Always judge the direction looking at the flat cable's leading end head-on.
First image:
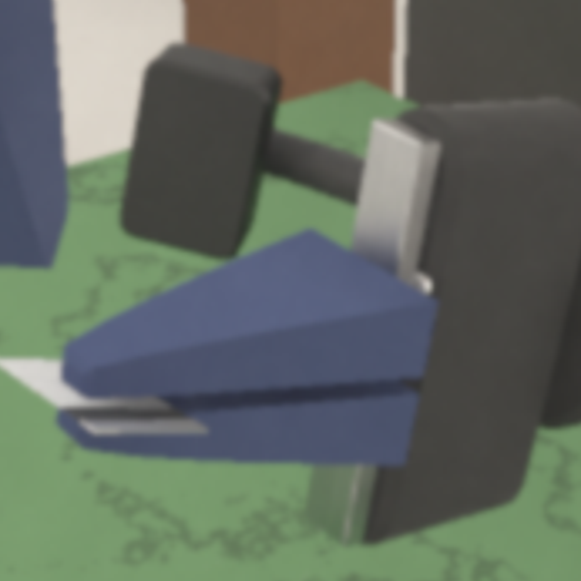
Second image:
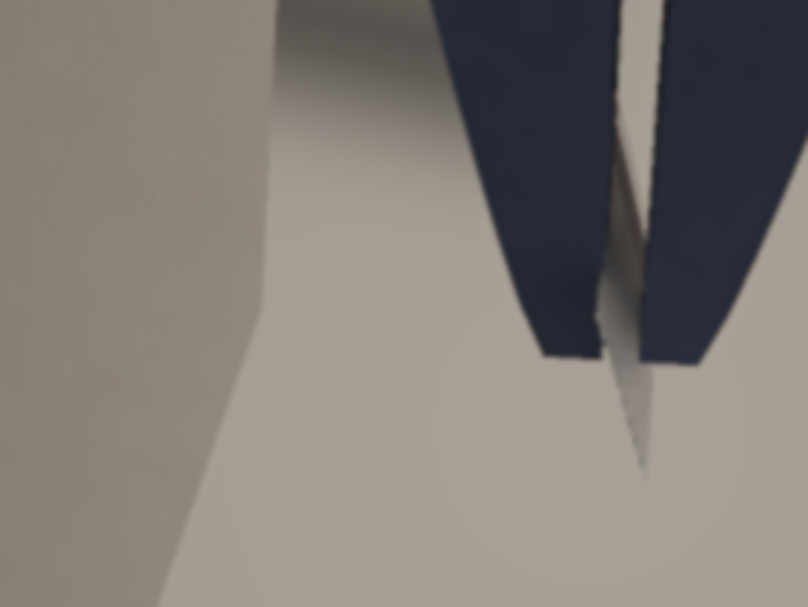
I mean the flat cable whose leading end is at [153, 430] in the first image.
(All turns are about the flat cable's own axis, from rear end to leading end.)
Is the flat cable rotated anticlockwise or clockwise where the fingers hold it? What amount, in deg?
13° clockwise
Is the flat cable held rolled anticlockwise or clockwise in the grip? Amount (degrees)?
13° clockwise
